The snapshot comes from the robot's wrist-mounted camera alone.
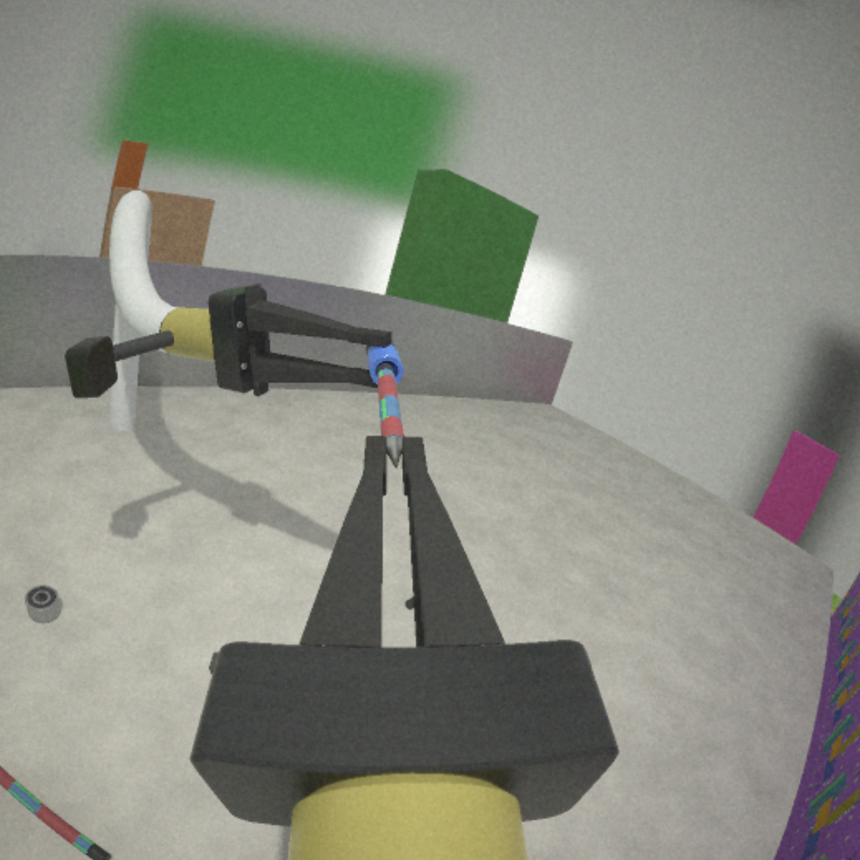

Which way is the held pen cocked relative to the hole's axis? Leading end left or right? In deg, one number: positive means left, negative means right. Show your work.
Leading end at (385, 370)
50 mm back along its center line: (388, 402)
If it were straight, that would be at (393, 402)
The difference has a component of 5.0 px left
At about 1.9 px/mm, that's 5.0 / 1.9 = 2.6 mm
Its back end leans asin(2.6 / 50) = 3° that way, so its leading end points right
So: -3
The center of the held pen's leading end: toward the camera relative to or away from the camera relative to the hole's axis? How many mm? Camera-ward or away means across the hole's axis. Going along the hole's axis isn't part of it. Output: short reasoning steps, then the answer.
Leading end at (385, 370), hole at (386, 371)
Gap along the axis ≈ 3.9 mm
Pushed straight in, it lands at (384, 368)
Its miss has a component of 3.8 px toward the camera
Scale that way ≈ 1.48 px/mm
Offset = 3.8 / 1.48 = 2.6 mm
So: toward, 2.6 mm
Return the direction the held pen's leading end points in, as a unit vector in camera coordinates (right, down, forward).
[-0.05, -0.51, 0.86]
